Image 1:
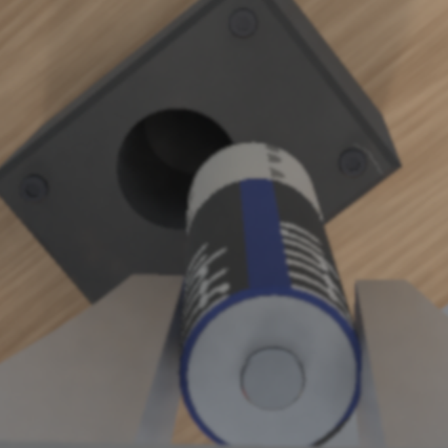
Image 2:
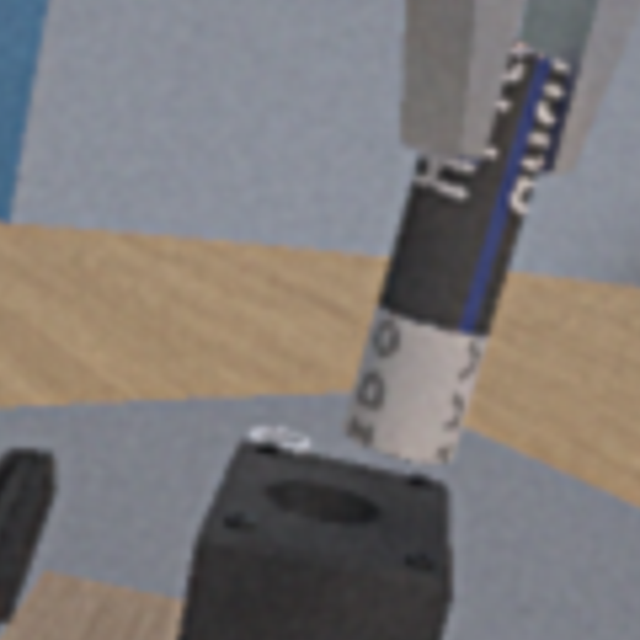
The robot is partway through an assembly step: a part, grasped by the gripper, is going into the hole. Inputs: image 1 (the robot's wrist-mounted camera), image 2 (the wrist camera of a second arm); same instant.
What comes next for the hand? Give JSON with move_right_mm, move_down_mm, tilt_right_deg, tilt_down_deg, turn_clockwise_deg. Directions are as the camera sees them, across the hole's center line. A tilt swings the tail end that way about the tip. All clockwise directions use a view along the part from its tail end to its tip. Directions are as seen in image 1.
{"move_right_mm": -11.4, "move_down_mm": -3.1, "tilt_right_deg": -3, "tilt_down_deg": -1, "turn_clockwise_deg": 0}
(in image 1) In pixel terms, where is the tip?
(252, 204)
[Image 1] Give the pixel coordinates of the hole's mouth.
(178, 169)
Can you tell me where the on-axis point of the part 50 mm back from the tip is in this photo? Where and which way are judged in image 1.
(266, 323)
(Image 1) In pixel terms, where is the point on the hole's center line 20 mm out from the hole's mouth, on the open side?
(166, 200)
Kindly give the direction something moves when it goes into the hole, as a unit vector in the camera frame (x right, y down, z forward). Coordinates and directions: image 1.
[0.00, -0.24, 0.97]
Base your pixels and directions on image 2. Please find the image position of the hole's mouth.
(323, 502)
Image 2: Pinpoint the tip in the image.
(396, 444)
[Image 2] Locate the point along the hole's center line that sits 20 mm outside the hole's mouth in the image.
(349, 380)
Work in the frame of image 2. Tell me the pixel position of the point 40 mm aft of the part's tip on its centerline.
(466, 202)
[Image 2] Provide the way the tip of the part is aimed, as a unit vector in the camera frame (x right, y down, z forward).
[-0.27, 0.91, 0.32]
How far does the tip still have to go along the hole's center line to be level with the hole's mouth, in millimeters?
10 mm
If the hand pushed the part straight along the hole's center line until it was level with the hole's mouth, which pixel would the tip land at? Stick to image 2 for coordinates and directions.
(383, 501)
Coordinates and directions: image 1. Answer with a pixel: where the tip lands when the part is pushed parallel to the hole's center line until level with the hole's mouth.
(253, 189)
